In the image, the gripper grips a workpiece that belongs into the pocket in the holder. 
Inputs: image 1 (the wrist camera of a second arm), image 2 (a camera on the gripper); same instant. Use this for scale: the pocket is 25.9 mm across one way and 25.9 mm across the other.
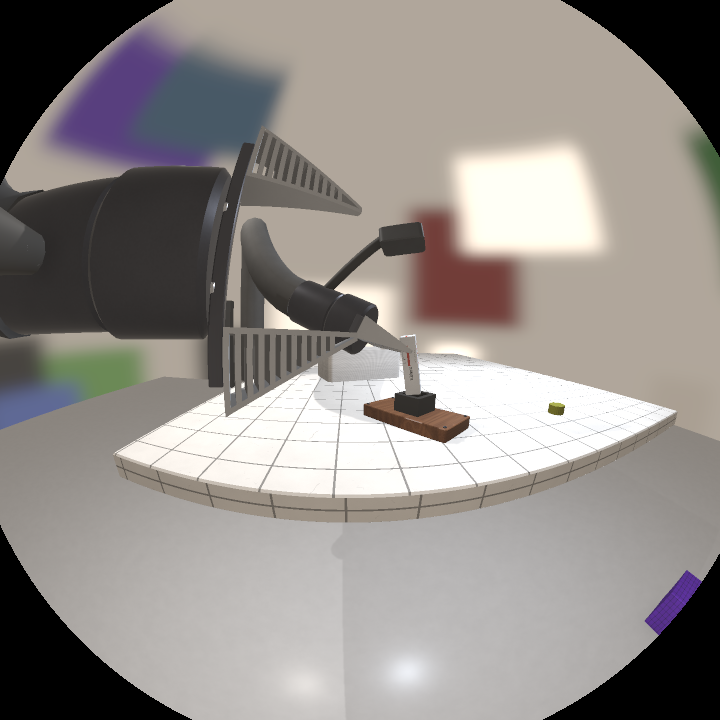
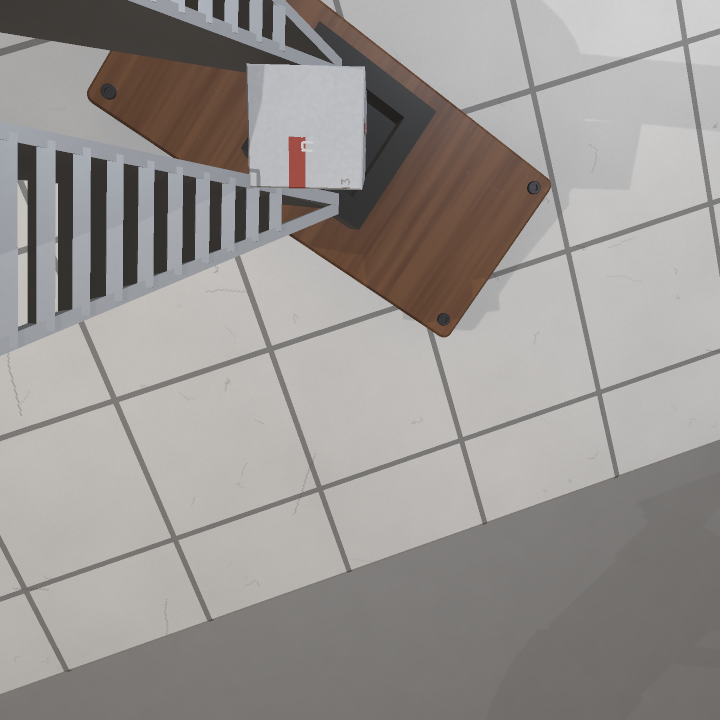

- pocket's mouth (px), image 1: (415, 393)
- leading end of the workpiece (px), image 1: (413, 392)
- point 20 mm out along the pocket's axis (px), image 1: (416, 378)
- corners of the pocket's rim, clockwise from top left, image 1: (401, 393), (413, 390), (429, 393), (417, 397)
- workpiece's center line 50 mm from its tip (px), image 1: (409, 354)
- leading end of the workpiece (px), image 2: (331, 141)
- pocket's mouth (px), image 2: (339, 129)
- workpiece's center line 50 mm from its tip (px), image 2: (316, 134)
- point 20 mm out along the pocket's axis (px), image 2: (348, 118)
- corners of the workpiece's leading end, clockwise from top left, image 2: (297, 103), (366, 105), (365, 177), (297, 176)
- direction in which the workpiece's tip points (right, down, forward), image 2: [0.01, -0.31, 0.95]
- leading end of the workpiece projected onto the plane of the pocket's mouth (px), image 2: (331, 142)
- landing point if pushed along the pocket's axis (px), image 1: (413, 394)

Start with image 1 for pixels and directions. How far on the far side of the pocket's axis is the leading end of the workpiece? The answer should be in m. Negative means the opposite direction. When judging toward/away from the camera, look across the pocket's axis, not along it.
-0.003

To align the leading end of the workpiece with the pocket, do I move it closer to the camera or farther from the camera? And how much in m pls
farther, 0.003 m

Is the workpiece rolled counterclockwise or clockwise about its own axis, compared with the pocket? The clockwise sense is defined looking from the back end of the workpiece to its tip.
counterclockwise

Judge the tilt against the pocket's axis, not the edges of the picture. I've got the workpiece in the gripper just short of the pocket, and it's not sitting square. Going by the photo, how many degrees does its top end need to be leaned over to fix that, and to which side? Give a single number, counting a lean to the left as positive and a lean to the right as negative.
-8°

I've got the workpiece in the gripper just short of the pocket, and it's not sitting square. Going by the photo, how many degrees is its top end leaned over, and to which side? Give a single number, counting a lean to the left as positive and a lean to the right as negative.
8°

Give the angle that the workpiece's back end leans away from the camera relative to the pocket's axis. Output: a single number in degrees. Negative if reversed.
-5

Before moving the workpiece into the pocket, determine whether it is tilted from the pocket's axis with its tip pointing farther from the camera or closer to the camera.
farther

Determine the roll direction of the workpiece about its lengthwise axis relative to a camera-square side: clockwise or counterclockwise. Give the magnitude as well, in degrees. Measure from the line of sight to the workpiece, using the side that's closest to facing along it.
Hard to tell from this view: probably between 31 degrees clockwise and 2 degrees counterclockwise. I'd look again from closer, or from another side.

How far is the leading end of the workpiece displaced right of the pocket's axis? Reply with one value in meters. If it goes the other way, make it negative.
-0.003

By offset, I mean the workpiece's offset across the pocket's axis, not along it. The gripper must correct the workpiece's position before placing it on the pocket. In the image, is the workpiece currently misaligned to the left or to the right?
To the left

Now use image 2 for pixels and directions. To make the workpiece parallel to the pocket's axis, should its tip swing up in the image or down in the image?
down

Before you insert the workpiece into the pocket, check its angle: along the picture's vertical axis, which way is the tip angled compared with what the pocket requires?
Up

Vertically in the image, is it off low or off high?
Low
